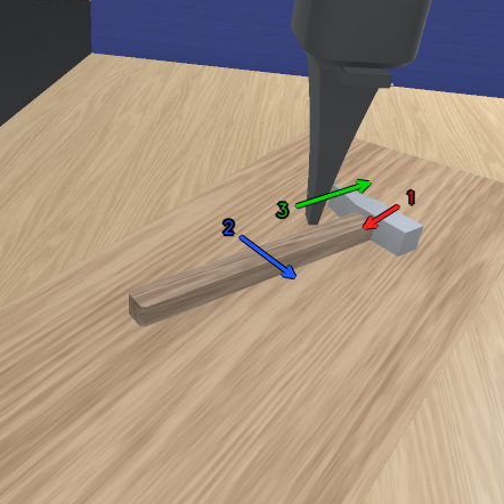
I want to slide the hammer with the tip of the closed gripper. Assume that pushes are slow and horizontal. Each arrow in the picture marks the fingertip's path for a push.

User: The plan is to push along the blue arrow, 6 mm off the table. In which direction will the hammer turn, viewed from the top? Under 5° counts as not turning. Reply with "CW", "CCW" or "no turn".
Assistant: CCW
